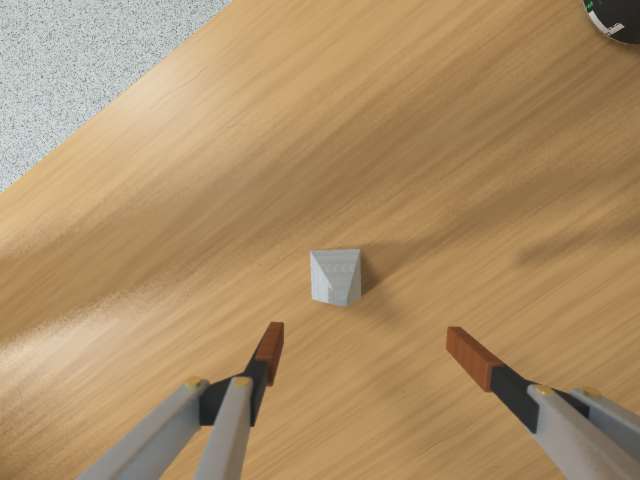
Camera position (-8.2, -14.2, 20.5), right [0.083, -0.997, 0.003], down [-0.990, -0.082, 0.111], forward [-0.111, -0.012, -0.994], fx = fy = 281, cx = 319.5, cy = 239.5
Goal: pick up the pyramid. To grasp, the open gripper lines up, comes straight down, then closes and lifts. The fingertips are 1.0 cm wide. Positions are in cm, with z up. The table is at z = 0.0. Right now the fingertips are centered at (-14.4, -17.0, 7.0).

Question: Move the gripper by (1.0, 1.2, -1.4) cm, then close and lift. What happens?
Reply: It's held firmly, and lifts cleanly.
